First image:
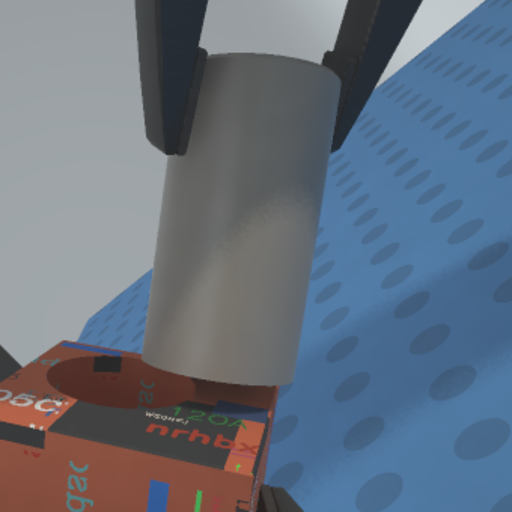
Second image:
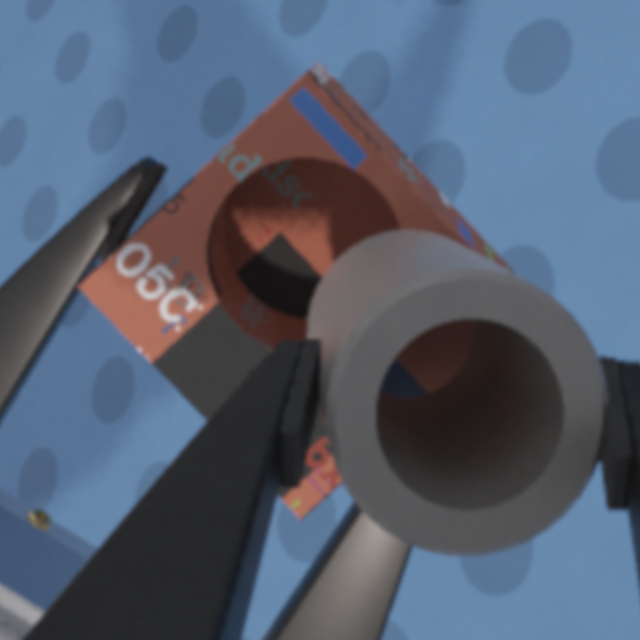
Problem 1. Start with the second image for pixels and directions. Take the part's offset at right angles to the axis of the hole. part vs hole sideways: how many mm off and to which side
16 mm, right

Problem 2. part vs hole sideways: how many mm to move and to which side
16 mm, left

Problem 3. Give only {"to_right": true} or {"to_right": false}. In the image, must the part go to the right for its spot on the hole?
{"to_right": false}

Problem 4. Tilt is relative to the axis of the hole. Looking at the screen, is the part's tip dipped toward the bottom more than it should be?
Yes

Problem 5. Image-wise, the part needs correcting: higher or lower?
Higher

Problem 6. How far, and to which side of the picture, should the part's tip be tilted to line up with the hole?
6° to the right

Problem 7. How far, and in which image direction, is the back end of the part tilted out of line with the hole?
6° to the right
